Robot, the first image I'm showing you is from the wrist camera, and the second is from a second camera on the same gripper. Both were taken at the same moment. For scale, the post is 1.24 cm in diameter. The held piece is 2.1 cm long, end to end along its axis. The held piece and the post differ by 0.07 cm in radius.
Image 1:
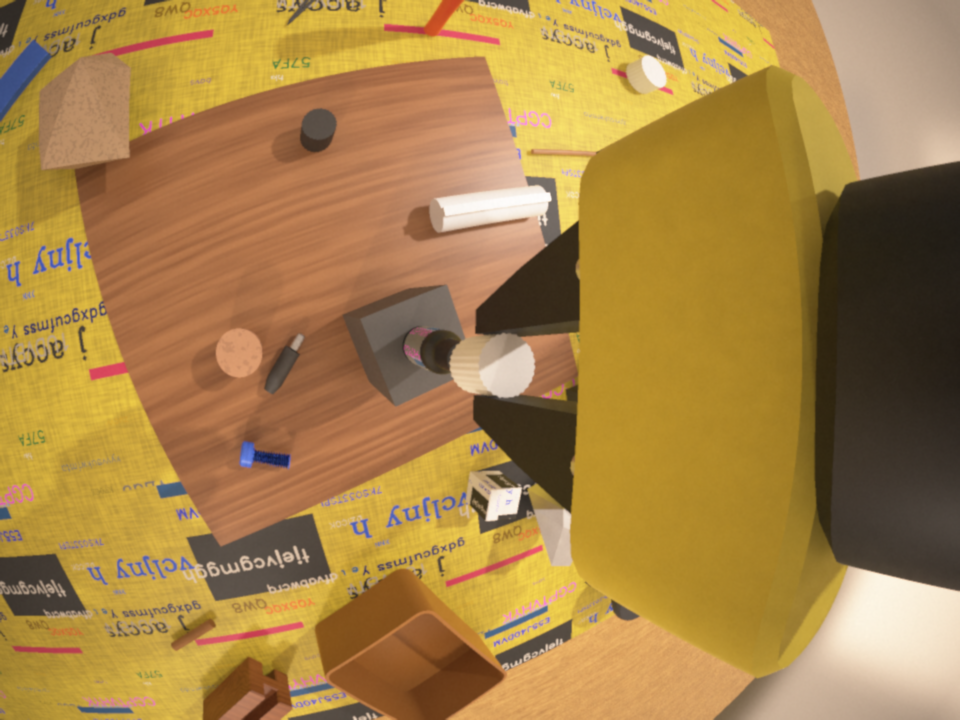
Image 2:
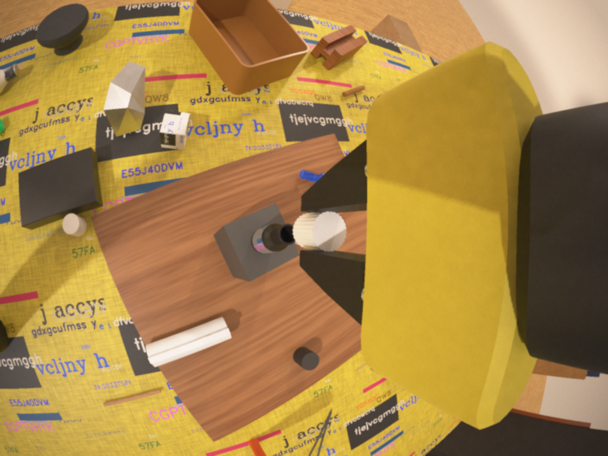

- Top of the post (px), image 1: (463, 358)
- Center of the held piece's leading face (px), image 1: (475, 364)
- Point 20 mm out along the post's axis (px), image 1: (487, 366)
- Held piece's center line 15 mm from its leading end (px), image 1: (497, 365)
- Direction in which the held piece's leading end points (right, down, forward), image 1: [-0.44, 0.00, 0.90]
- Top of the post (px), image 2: (288, 234)
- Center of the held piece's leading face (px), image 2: (308, 230)
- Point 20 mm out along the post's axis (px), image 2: (303, 229)
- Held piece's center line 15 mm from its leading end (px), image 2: (323, 231)
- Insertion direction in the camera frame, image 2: [-0.43, 0.13, 0.89]
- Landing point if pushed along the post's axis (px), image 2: (294, 234)
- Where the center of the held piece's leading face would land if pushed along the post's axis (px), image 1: (453, 357)

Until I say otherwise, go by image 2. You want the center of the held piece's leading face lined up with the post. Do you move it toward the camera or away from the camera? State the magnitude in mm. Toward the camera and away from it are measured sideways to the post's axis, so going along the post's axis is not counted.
Toward, 4 mm

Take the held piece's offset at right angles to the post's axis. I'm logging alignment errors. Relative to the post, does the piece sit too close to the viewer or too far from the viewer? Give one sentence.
It sits too far from the viewer.

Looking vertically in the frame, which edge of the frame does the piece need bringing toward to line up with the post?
The top edge

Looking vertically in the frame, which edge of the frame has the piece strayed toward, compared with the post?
The bottom edge

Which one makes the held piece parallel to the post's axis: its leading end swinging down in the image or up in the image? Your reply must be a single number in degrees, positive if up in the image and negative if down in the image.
-7
